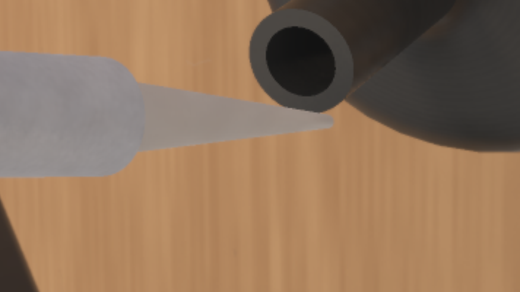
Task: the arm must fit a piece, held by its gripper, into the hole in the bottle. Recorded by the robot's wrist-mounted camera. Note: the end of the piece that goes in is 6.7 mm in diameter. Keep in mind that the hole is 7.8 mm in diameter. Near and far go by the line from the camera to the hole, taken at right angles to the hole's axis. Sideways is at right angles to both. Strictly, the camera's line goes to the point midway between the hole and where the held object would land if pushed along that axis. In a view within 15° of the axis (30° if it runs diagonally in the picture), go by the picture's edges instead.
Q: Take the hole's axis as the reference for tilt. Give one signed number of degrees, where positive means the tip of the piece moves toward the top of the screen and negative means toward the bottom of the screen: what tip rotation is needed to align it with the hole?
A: 23
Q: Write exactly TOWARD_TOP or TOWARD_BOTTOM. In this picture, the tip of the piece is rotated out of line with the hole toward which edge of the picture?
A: TOWARD_BOTTOM
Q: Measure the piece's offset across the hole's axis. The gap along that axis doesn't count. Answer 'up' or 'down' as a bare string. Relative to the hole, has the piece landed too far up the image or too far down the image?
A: down
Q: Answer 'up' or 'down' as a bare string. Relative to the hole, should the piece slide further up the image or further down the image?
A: up
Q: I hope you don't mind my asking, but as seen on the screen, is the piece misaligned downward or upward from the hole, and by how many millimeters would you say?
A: Downward, 6 mm
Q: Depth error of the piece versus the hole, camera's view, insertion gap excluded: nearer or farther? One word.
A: nearer
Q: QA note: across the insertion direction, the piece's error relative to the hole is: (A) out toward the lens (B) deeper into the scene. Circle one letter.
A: A
